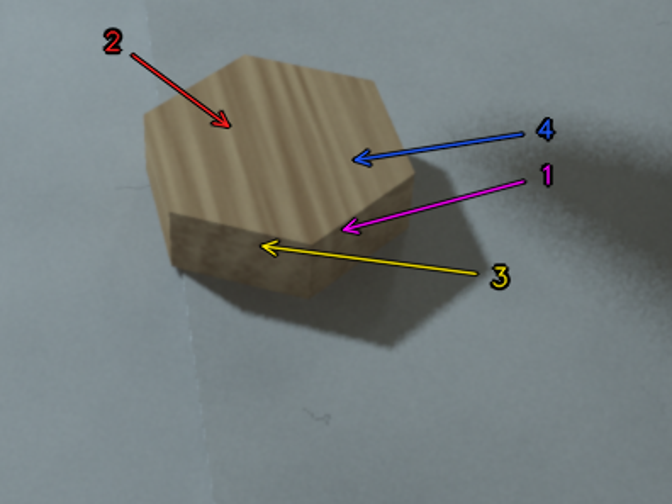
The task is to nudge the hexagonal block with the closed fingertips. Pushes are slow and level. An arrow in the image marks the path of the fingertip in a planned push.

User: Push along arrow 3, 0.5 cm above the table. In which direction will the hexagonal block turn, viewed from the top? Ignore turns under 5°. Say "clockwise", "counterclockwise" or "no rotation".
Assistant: clockwise
